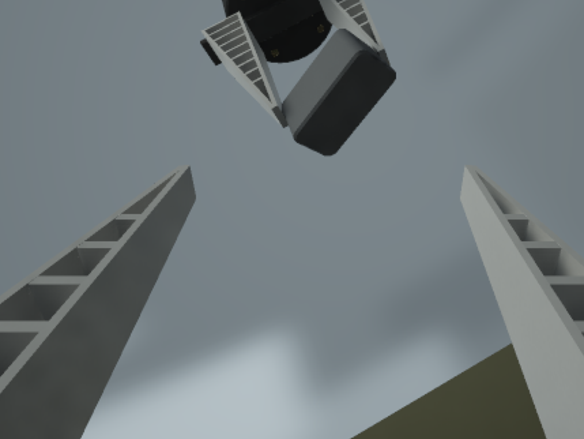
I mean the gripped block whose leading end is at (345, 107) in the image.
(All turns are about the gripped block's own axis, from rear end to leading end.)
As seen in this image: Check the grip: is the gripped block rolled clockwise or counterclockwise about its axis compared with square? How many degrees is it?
Counterclockwise, 28 degrees
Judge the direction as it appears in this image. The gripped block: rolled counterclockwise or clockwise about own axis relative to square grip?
Counterclockwise
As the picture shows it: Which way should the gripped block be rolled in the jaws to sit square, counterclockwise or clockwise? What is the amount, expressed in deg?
Clockwise, 28 degrees
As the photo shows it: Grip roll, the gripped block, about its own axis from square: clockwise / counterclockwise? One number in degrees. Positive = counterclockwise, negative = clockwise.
+28
